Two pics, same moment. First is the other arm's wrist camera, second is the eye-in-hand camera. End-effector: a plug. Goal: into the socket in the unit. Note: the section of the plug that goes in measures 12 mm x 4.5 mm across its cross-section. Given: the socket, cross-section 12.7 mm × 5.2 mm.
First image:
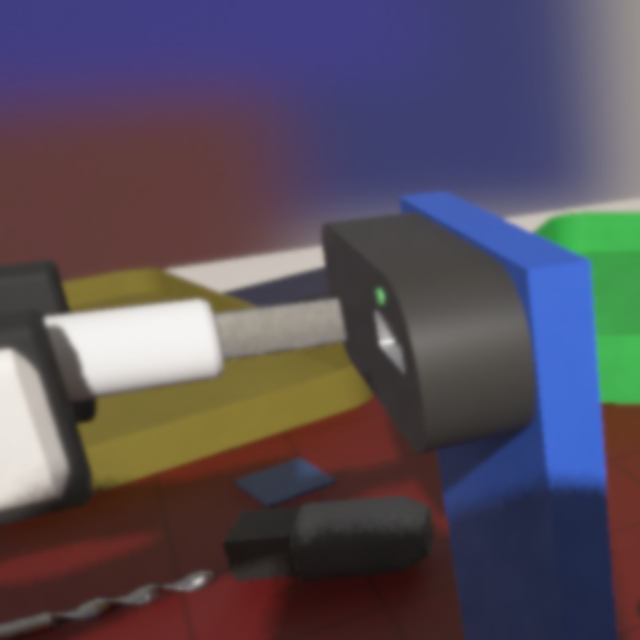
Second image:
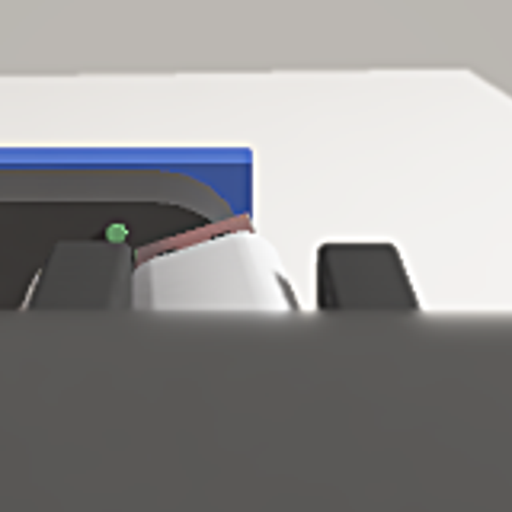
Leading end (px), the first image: x=331, y=323
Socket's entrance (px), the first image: x=389, y=339
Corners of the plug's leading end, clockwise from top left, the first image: x=316, y=306, x=339, y=298, x=348, y=341, x=324, y=345
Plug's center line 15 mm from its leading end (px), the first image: x=177, y=344
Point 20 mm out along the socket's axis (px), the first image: x=209, y=372
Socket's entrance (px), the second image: x=117, y=281
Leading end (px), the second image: x=197, y=251
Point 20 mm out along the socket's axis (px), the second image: x=101, y=351
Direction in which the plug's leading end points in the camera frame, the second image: [-0.07, -0.23, 0.97]
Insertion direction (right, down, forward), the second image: [0.00, -0.28, 0.96]
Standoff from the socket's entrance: 7.3 mm
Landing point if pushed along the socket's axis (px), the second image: x=199, y=230
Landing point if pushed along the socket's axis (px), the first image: x=399, y=311

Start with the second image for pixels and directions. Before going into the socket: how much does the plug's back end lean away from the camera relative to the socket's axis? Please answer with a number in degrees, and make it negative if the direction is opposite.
-4

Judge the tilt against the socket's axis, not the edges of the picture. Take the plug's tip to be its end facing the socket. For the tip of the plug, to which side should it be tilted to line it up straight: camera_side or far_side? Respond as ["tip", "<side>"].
["tip", "camera_side"]

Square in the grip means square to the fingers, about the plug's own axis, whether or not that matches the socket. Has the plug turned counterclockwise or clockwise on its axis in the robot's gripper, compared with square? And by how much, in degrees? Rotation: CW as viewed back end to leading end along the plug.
17° counterclockwise

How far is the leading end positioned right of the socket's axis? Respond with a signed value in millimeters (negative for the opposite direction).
7.7

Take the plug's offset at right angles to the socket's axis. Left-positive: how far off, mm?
-7.7 mm

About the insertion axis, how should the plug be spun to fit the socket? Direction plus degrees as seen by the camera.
CW 17°

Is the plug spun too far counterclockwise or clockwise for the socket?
Counterclockwise

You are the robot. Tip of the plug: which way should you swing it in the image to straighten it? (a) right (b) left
a

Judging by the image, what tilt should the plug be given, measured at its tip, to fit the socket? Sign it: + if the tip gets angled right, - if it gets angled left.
4°

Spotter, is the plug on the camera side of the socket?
Yes

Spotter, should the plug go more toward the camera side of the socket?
No
